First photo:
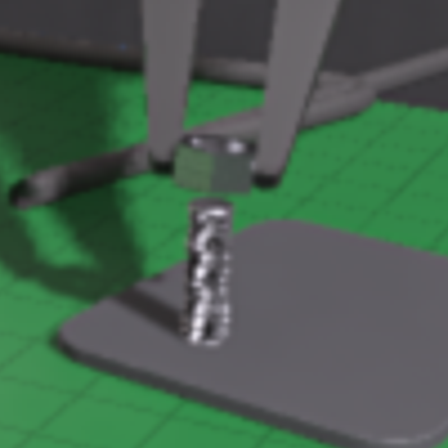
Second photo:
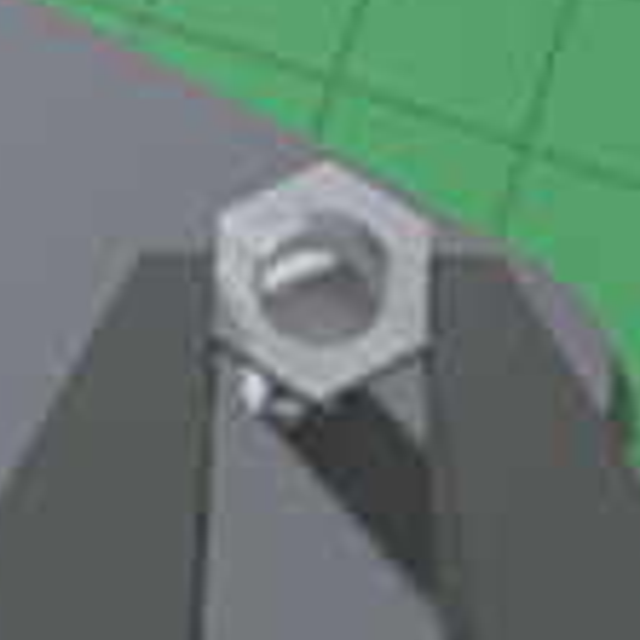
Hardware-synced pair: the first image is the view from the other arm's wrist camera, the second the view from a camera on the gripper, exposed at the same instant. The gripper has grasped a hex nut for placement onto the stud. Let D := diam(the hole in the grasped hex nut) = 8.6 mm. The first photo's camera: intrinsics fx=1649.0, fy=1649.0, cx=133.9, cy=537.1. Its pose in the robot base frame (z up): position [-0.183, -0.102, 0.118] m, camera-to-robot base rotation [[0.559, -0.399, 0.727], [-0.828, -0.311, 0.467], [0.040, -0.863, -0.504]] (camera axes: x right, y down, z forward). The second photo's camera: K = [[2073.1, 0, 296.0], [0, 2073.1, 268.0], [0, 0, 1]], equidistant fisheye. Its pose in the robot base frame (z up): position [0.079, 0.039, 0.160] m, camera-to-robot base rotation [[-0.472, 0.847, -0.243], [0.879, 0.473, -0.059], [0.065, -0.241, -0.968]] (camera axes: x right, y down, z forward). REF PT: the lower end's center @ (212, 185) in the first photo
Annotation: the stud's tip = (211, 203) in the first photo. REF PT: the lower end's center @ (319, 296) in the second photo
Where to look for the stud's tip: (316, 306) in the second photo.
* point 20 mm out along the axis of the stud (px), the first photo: (219, 84)
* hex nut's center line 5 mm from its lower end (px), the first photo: (216, 155)
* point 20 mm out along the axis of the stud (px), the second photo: (342, 227)
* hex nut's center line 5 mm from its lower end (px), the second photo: (321, 283)
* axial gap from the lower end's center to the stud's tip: 3 mm
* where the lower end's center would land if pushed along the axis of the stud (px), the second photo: (316, 307)
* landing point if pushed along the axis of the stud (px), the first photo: (211, 203)
